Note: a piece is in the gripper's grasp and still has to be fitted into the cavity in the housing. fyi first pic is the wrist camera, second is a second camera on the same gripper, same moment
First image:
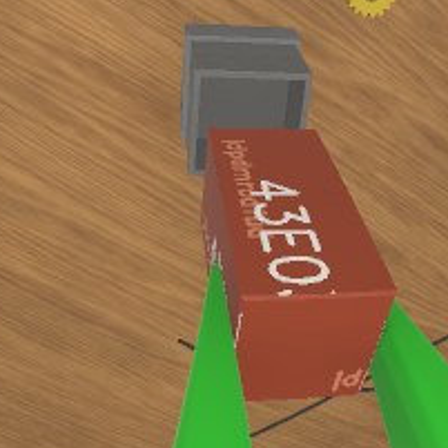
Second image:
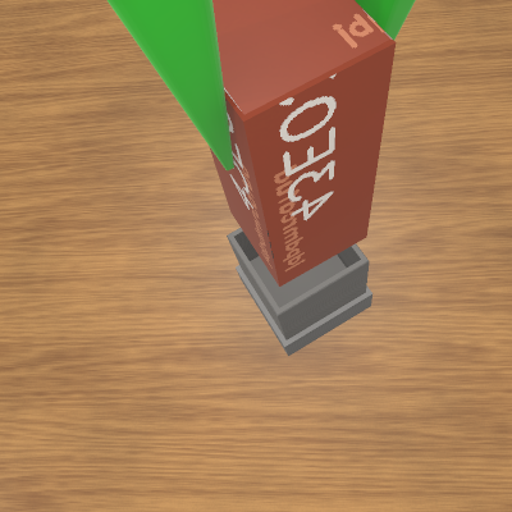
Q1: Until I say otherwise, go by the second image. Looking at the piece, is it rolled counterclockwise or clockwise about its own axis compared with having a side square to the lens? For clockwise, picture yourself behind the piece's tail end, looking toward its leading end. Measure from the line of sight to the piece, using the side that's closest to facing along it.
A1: Counterclockwise

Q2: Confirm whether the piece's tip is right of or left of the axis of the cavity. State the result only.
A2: Right

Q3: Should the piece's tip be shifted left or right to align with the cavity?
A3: Left

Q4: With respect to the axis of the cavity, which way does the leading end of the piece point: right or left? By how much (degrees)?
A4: 2 degrees left

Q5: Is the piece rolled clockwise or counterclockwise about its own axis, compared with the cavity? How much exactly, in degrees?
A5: 0 degrees

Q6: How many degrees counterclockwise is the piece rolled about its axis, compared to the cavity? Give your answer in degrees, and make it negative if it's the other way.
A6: 0

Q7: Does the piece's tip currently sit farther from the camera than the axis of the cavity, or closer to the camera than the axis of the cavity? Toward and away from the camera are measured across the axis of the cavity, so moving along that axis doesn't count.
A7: Closer

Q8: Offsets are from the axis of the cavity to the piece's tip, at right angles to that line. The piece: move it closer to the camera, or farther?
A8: Farther

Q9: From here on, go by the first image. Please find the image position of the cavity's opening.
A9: [249, 127]

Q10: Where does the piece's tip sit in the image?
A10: [256, 174]

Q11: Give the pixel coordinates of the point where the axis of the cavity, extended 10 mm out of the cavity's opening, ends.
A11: [252, 139]

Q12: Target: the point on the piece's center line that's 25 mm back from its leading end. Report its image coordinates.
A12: [269, 216]

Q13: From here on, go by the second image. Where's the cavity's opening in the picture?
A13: [295, 247]

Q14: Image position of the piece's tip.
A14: [297, 225]

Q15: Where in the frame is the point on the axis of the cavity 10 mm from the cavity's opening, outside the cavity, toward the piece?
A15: [293, 236]

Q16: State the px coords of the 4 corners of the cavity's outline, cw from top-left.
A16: [233, 236], [311, 191], [361, 259], [279, 308]

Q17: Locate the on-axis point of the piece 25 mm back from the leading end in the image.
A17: [293, 185]

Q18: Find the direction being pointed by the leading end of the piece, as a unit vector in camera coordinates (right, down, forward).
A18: [0.07, 0.36, 0.93]

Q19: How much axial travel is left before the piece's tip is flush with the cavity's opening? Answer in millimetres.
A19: 26 mm

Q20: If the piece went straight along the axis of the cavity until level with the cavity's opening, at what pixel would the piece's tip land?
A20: [302, 257]

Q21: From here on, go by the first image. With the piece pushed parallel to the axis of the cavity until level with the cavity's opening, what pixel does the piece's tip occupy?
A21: [248, 139]

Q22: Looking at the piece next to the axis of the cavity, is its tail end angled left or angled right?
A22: Right

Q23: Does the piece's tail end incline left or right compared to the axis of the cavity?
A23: Right
